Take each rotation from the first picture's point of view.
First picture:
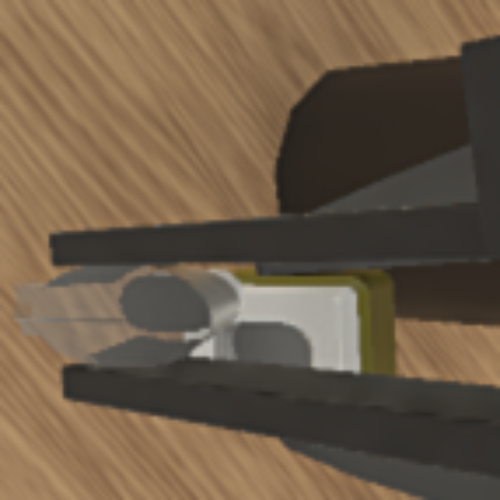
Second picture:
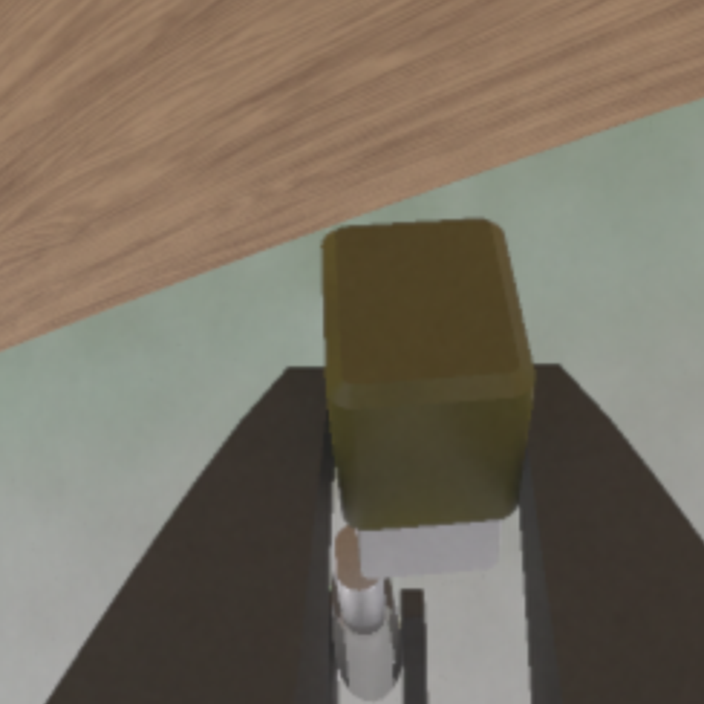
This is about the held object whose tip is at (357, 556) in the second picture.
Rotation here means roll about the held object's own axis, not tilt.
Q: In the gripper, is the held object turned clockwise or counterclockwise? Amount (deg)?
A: clockwise, 4°
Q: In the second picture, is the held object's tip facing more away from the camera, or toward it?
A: toward
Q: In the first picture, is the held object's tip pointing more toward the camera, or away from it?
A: away
